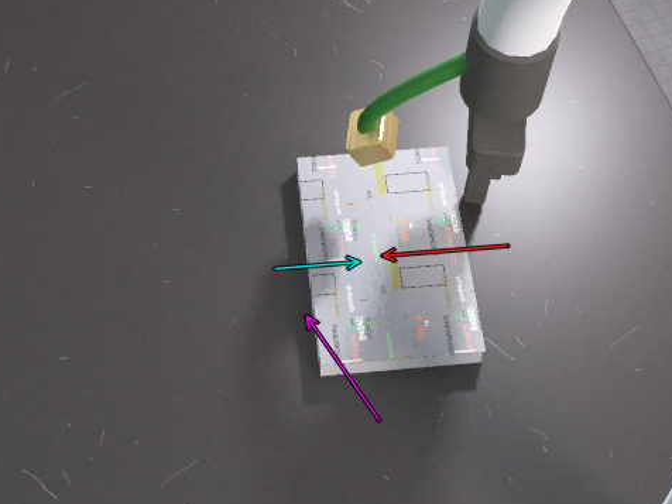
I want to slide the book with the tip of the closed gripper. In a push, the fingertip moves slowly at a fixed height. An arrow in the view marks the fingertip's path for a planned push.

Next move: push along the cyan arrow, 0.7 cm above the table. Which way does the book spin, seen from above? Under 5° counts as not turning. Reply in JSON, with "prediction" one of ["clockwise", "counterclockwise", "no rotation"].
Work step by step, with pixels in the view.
The push goes from (274, 268) to (358, 261).
In the view, it goes mostly right.
The center of mass is at (386, 256).
The push's line passes through the center of mass.
Pushing right, through the center of mass, slides it with almost no turn.
Answer: {"prediction": "no rotation"}
